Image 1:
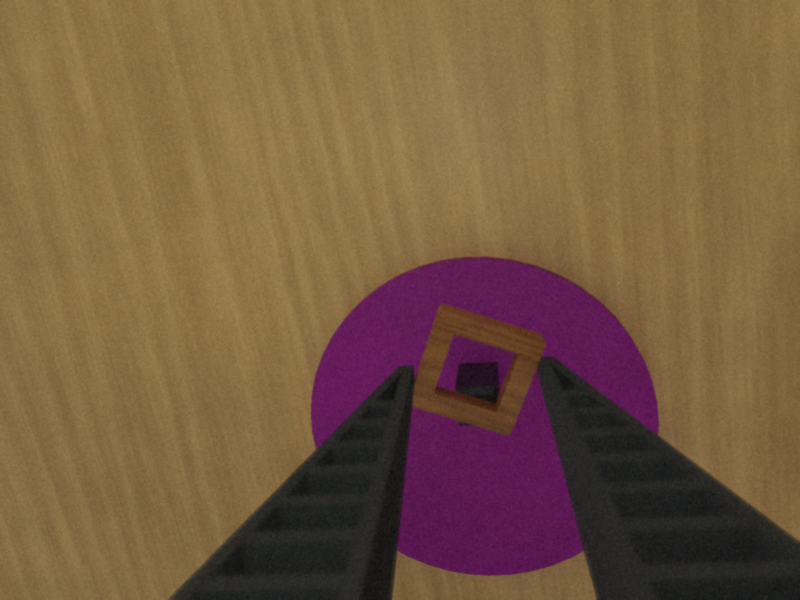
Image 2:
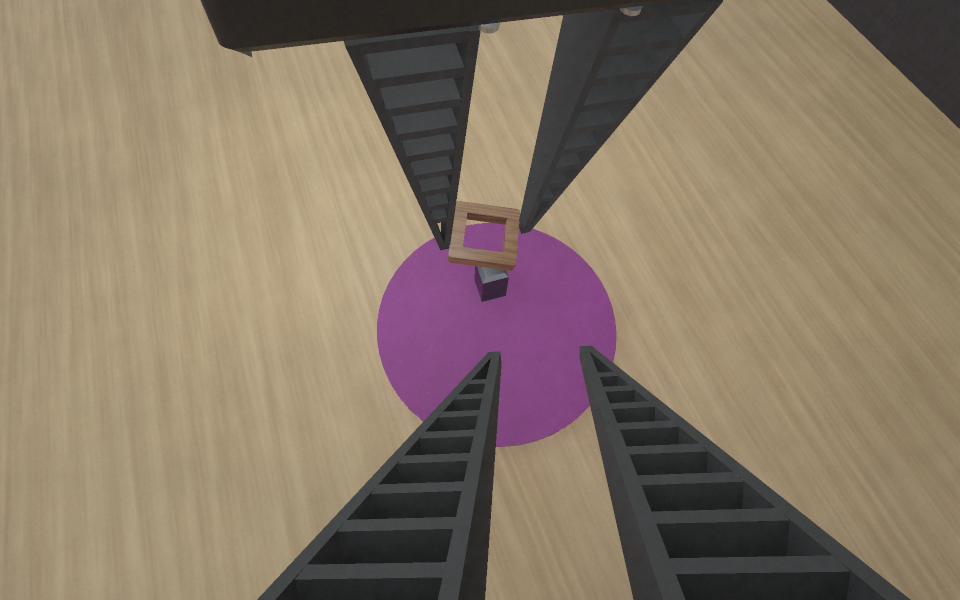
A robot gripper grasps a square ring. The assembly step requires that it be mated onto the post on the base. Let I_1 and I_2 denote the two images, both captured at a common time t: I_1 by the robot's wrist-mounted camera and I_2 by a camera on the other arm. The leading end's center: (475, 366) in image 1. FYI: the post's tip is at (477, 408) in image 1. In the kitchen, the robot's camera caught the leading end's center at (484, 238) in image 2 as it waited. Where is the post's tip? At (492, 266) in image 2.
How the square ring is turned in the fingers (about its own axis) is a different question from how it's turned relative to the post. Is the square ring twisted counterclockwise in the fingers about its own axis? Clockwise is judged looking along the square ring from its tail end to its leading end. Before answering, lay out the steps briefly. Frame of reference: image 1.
Across its leading end, its midline runs from (423, 350) to (525, 381)
Square in the fingers, that would run from (421, 369) to (529, 362)
So it's rolled about 22° clockwise
=> No

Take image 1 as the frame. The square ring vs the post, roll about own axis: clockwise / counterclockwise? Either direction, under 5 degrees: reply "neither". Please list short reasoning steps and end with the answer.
Across its leading end, its midline runs from (423, 350) to (525, 381)
Matched to the post, that would run from (421, 369) to (529, 362)
So it's rolled about 22° clockwise
=> Clockwise

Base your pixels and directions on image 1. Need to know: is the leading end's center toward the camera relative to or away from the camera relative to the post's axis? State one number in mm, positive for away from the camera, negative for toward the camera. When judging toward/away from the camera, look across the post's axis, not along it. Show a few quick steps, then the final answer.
Image 1: leading end at (475, 366), post at (477, 408)
Image 2: leading end at (484, 238), post at (492, 266)
Let g be the gap along the axis, d the offset away from image 1's camera, and s the offset to the right in image 1
s ≈ -1.7 mm
In image 1 it looks -11.4 mm out along the axis: 0.42 g + 0.91 d + 0.01 s = -11.4
In image 2 it looks 12.3 mm out along the axis: 0.49 g - 0.85 d + 0.2 s = 12.3
Solving: g = 2.3 mm, d = -13.6 mm
=> -13.6

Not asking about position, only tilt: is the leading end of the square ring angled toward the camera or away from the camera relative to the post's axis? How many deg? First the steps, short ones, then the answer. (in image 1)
If it were straight, the square ring would be seen about 21° from end-on
It's seen about 23° from end-on
Its tail end leans 23 - 21 = 2° away from the camera, so its leading end points toward the camera
=> 2 degrees toward
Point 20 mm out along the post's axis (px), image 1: (474, 442)
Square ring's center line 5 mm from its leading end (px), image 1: (475, 373)
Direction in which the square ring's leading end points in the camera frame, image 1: [0.08, -0.29, 0.95]
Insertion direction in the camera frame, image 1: [0.15, -0.26, 0.95]
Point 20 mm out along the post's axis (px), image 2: (494, 242)
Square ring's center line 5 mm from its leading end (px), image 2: (485, 232)
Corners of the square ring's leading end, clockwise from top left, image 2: (455, 207), (518, 216), (513, 271), (447, 262)
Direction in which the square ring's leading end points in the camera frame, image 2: [-0.09, 0.41, 0.91]
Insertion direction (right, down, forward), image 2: [-0.02, 0.43, 0.90]
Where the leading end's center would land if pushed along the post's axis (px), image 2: (483, 241)
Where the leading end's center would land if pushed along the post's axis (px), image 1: (475, 363)
